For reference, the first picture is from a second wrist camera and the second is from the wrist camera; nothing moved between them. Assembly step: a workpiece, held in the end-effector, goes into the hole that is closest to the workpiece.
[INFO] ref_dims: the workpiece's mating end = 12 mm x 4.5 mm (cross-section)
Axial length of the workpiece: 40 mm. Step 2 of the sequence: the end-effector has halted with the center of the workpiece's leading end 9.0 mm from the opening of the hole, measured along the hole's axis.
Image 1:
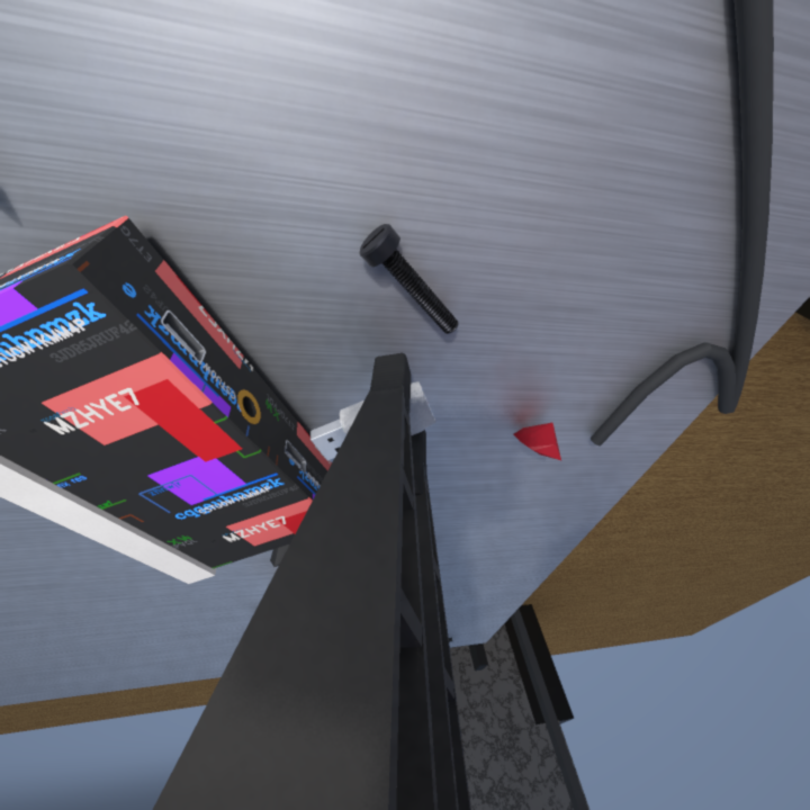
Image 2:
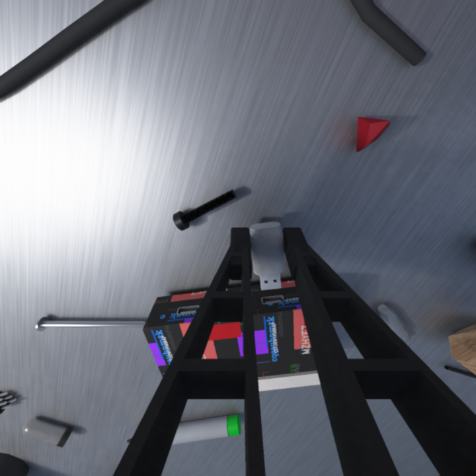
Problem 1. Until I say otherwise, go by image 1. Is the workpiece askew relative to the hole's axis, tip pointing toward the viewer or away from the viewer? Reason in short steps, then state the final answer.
If it were straight, the workpiece would be seen about 69° from end-on
It's seen about 71° from end-on
Its tail end leans 71 - 69 = 2° away from the viewer, so its tip points toward the viewer
=> Toward

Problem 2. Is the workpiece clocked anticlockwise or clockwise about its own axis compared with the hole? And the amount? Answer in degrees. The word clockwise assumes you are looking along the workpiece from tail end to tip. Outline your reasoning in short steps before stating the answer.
Across its tip, its midline runs from x=310, y=435 to x=327, y=456
Matched to the hole, that would run from x=310, y=435 to x=327, y=455
So it's rolled about 2° clockwise
=> 2° clockwise

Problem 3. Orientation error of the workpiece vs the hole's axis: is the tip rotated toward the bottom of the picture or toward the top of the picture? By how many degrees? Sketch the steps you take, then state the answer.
Tip at x=319, y=446
30 mm back along its center line: x=399, y=413
If it were straight, that would be at x=400, y=417
The difference has a component of 3.6 px toward the top of the picture
At about 2.99 px/mm, that's 3.6 / 2.99 = 1.2 mm
Its tail end leans asin(1.2 / 30) = 2° that way, so its tip points toward the bottom of the picture
=> 2° down

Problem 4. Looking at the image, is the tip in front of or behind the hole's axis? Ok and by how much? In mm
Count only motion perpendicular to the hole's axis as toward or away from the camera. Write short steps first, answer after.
Image 1: tip at x=319, y=446, hole at x=296, y=457
Image 2: tip at x=270, y=287, hole at x=272, y=299
Let g be the gap along the axis, d the offset away from image 1's camera, and s the offset downward in image 1
s ≈ -0.9 mm
In image 1 it looks 8.2 mm out along the axis: 0.91 g + 0.42 d = 8.2
In image 2 it looks -0.6 mm across the axis (right is positive): 0.62 d + 0.79 s = -0.6
Solving: g = 8.9 mm, d = 0.2 mm
=> 0.2 mm behind
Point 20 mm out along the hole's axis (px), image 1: x=349, y=438
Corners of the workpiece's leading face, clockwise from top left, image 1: x=310, y=430, x=327, y=451, x=327, y=461, x=310, y=439
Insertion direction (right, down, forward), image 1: [-0.93, 0.34, 0.12]
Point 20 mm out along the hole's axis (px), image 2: x=270, y=272
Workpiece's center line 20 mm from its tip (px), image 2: x=268, y=258
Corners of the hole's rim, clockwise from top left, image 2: x=261, y=298, x=282, y=295, x=284, y=301, x=263, y=303
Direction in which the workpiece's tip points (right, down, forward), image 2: [0.14, 0.92, 0.37]
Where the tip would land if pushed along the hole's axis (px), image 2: x=271, y=298
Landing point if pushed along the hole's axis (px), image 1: x=295, y=454
